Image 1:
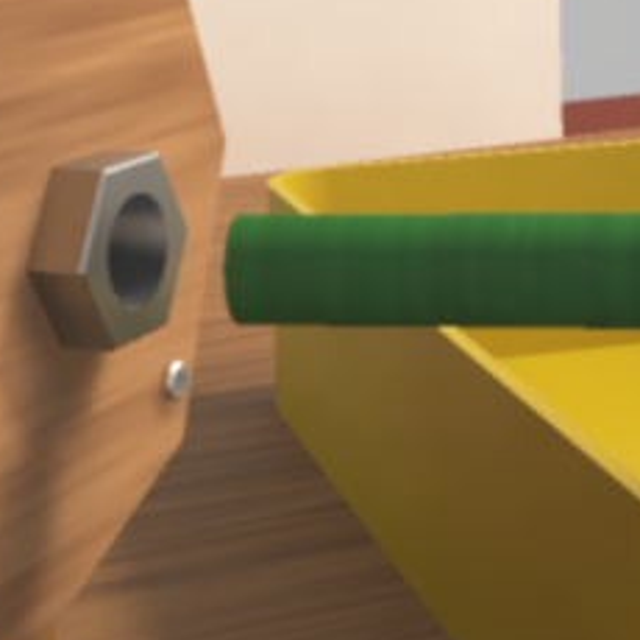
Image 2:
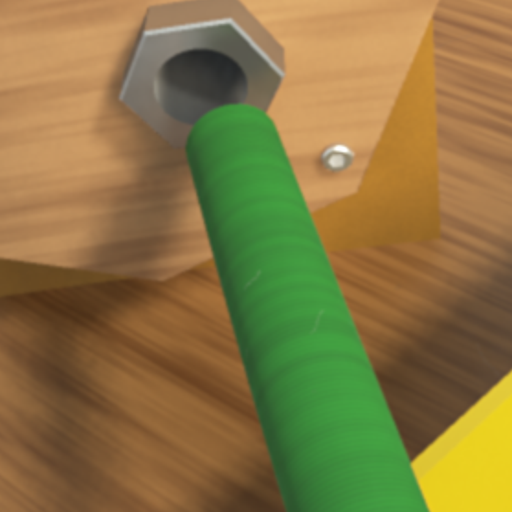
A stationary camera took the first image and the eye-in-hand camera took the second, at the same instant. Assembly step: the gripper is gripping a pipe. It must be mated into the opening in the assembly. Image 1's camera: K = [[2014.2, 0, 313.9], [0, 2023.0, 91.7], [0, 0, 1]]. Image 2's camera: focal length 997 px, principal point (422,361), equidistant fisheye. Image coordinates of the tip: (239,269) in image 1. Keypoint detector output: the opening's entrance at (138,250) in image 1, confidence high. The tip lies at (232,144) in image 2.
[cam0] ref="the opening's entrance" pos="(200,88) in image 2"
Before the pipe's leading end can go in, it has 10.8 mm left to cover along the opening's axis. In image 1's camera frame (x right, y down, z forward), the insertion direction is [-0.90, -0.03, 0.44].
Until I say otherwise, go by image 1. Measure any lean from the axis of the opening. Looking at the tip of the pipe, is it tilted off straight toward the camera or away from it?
Toward
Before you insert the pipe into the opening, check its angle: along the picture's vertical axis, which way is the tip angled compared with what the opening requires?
Down
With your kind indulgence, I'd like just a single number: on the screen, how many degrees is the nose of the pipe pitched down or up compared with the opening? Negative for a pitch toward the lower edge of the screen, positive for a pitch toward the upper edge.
-4°
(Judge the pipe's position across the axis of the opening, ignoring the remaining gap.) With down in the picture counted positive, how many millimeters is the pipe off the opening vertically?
1.2 mm
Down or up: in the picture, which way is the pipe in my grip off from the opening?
down
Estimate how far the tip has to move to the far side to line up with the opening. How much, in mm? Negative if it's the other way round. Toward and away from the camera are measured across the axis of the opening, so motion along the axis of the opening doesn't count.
-4.7
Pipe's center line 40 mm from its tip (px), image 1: (590,270)
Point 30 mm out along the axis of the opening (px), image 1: (376,269)
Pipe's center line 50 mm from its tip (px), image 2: (328,431)
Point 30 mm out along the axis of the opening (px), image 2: (191,233)
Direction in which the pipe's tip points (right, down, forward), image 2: [-0.32, -0.72, 0.62]
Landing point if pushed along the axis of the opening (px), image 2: (233,97)
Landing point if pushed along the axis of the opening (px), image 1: (158,263)
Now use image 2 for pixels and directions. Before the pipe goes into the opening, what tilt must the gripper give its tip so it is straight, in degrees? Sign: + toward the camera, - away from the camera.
+4°
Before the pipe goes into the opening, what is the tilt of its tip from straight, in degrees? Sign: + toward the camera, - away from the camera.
-4°
